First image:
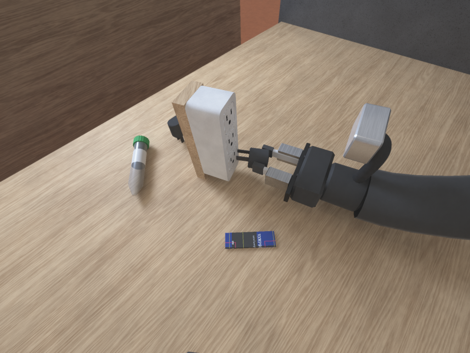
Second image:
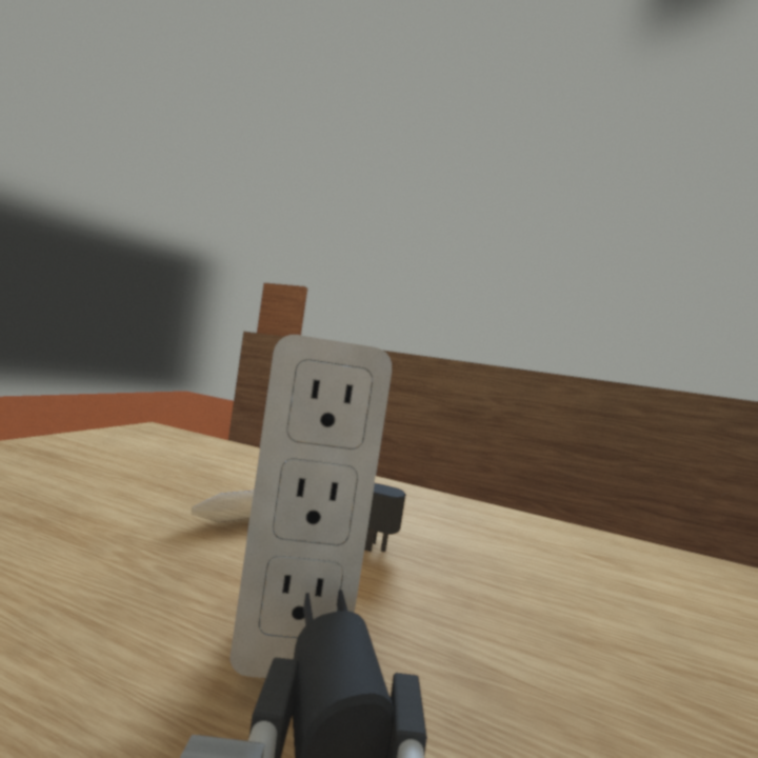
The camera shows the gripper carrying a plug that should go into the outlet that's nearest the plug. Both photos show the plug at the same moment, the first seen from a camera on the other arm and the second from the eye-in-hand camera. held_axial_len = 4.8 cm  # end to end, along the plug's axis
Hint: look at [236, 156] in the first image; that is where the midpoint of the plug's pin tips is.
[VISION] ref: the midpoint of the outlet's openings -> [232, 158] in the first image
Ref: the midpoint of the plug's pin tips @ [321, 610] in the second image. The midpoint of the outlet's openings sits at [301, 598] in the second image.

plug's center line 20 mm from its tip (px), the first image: [249, 157]
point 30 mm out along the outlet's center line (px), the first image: [251, 164]
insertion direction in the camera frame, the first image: [-0.92, -0.30, 0.26]
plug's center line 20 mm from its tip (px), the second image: [329, 657]
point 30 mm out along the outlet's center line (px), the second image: [285, 667]
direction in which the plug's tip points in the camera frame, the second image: [-0.31, -0.14, 0.94]
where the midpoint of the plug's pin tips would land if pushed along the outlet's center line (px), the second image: [321, 605]
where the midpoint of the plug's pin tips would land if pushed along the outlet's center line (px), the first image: [235, 155]
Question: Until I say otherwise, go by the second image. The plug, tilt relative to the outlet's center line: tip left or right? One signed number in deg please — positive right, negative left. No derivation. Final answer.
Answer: -14.5
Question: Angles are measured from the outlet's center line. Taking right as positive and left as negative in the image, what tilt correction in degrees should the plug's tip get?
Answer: 14.5°
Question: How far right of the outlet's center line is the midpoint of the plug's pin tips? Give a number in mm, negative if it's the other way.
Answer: 8.4
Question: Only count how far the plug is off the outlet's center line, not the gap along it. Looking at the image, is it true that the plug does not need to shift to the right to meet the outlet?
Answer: Yes
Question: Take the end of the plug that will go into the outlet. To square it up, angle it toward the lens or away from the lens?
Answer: Away from the lens
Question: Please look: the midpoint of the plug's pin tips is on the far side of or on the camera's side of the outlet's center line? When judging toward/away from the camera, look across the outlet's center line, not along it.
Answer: far side
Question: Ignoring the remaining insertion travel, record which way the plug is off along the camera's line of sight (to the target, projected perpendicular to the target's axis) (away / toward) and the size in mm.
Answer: Away, 1.7 mm
